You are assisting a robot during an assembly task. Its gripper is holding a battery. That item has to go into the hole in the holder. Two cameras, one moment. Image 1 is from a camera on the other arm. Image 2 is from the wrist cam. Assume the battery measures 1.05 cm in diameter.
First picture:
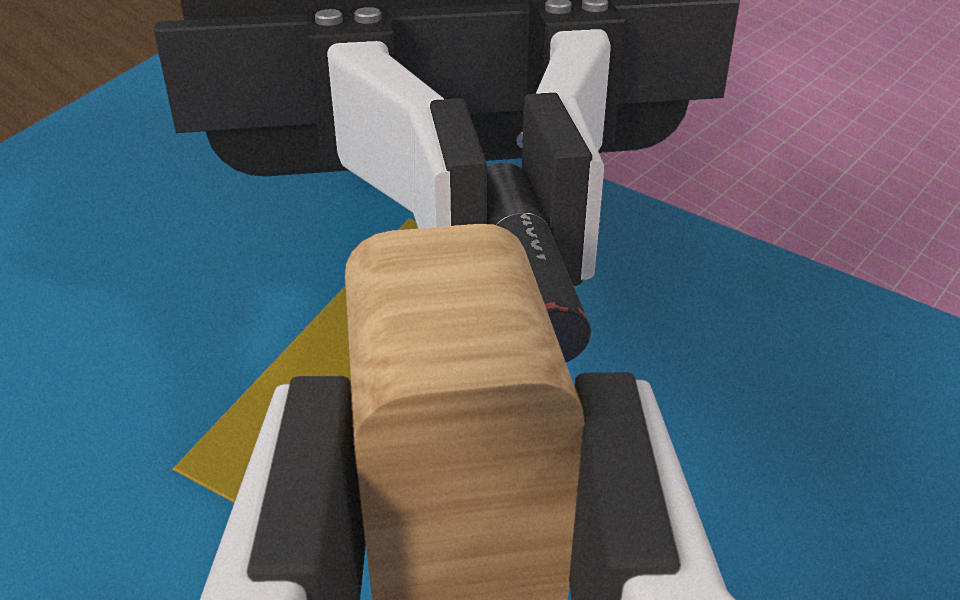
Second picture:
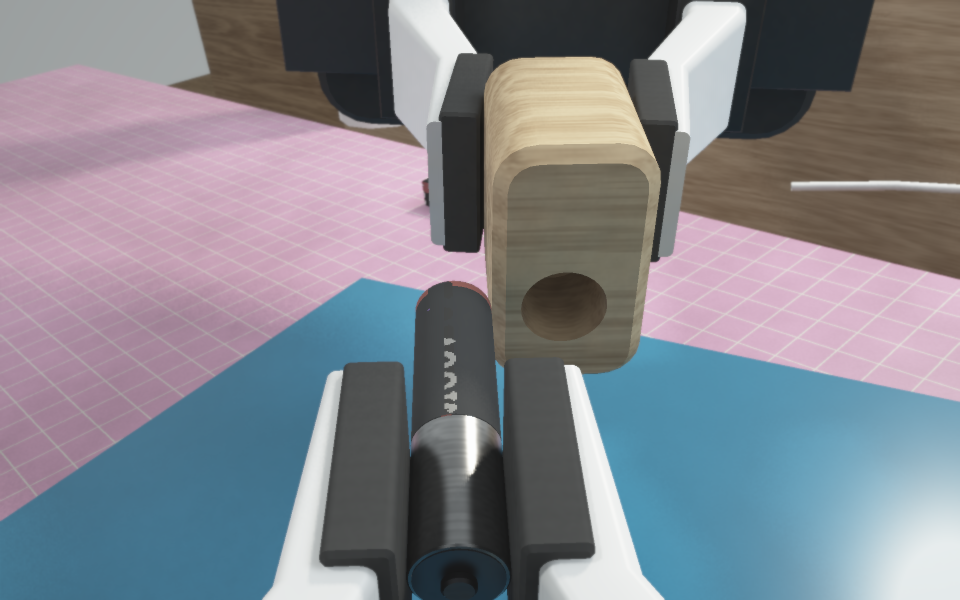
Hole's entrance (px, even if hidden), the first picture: (445, 376)
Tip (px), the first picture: (555, 339)
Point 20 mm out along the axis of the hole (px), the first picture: (429, 292)
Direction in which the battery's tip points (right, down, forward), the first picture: [0.15, 0.57, -0.80]
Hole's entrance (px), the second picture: (564, 307)
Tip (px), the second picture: (453, 309)
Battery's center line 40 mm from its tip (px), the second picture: (458, 547)
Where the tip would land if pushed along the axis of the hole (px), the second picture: (453, 297)
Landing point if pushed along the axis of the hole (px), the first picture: (559, 352)
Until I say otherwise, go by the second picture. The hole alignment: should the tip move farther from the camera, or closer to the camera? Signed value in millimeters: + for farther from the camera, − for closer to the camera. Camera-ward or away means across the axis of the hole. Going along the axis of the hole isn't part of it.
3.8
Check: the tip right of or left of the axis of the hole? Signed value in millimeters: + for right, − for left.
-15.5
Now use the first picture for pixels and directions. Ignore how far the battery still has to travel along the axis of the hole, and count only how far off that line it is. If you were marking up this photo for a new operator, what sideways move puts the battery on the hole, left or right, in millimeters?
Left, 15.9 mm
